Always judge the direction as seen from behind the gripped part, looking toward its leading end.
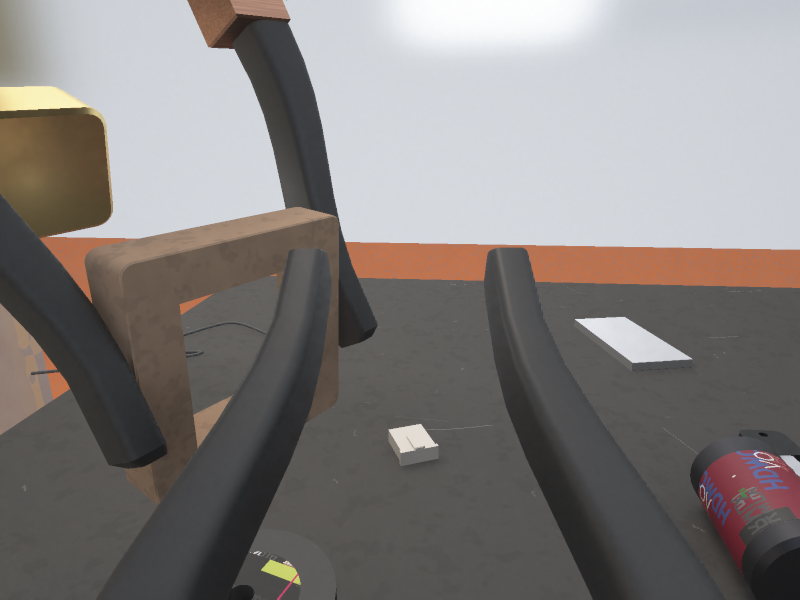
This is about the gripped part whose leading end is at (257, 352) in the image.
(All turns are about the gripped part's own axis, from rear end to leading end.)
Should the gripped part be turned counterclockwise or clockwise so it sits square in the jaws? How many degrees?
2 deg clockwise
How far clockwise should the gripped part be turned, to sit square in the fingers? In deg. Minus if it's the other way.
2
